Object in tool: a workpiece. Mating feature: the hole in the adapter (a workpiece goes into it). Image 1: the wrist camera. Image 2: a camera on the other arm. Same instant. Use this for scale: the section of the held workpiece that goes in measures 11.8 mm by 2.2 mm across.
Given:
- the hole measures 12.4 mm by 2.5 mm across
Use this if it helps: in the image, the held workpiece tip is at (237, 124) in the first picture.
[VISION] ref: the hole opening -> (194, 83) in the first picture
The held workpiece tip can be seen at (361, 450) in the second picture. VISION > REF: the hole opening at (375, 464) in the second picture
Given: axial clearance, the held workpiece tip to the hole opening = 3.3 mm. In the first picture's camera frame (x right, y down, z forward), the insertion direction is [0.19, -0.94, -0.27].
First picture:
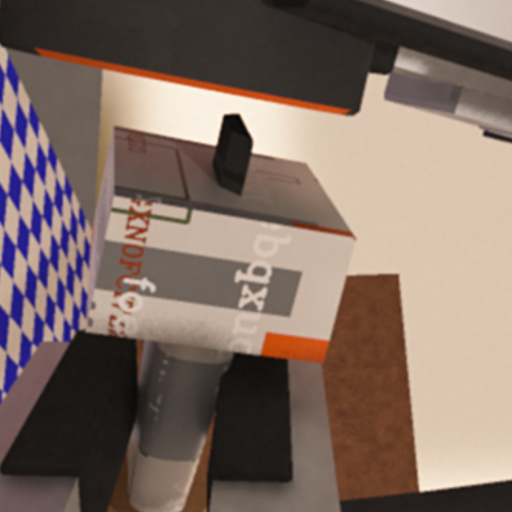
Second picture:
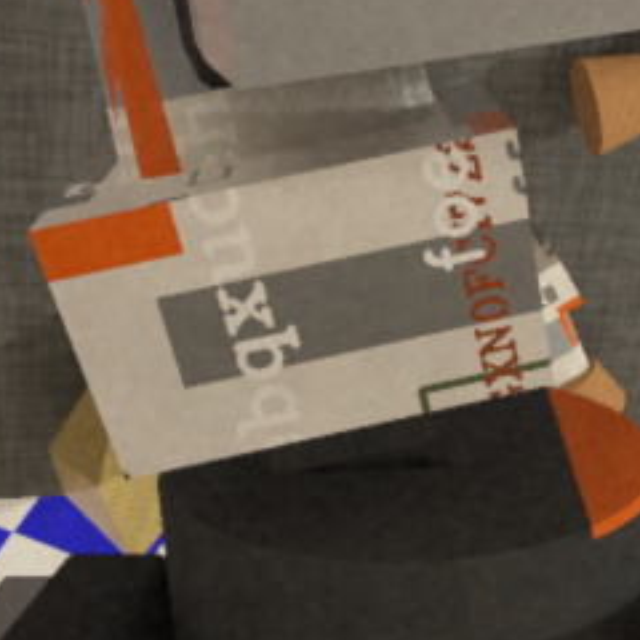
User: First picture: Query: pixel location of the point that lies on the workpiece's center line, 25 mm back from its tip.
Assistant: (191, 320)
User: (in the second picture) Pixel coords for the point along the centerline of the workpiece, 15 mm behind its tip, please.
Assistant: (306, 236)
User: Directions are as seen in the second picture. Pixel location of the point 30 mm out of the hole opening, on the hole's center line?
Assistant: (353, 31)
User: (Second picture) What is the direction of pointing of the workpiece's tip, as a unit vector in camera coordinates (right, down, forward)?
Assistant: [0.18, 0.89, 0.42]
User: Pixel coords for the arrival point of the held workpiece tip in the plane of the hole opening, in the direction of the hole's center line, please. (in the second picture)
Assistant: (364, 495)
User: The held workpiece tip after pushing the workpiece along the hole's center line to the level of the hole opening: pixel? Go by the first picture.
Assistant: (242, 93)
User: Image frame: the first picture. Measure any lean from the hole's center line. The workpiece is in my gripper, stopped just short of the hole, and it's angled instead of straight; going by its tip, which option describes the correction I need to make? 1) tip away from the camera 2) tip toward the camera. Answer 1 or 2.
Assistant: 1
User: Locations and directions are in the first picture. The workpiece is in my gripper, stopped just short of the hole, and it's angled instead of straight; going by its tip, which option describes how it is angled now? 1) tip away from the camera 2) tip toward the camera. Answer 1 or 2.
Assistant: 2
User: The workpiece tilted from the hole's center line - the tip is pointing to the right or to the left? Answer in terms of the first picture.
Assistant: right
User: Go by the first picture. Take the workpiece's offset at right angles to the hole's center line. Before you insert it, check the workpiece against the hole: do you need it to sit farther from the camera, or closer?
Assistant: Closer
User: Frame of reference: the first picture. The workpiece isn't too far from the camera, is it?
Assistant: Yes, it is.
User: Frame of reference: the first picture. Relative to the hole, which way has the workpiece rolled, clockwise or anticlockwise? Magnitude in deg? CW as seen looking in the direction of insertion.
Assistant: 2 degrees anticlockwise
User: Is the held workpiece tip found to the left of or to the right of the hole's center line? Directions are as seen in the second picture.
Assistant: left
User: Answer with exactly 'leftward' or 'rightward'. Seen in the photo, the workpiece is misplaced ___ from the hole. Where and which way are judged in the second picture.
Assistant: leftward
